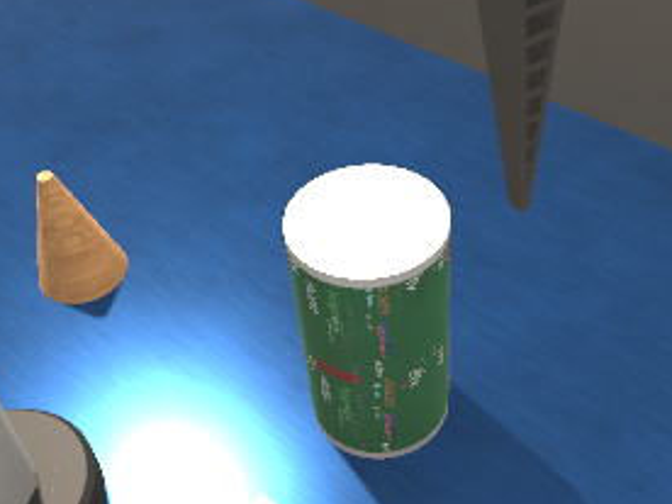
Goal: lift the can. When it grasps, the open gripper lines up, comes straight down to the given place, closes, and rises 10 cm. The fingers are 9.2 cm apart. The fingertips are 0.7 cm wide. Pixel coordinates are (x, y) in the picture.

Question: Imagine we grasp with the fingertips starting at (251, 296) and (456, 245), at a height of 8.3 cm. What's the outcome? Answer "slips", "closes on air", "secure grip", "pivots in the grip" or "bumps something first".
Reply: secure grip
